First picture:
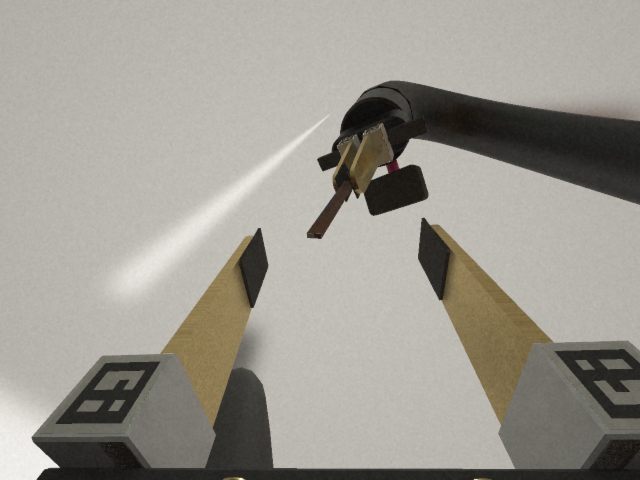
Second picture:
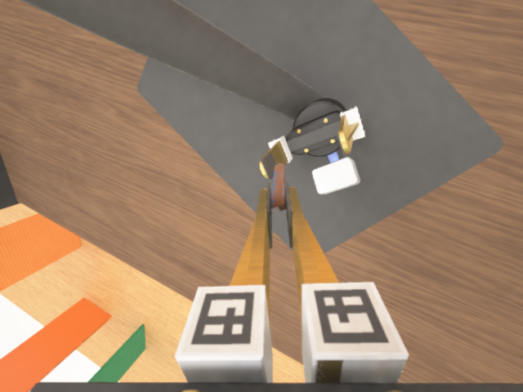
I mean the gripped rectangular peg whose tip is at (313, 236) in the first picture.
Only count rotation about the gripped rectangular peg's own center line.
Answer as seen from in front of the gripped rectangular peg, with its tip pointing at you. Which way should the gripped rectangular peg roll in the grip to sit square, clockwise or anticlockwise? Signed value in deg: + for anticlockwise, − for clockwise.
19
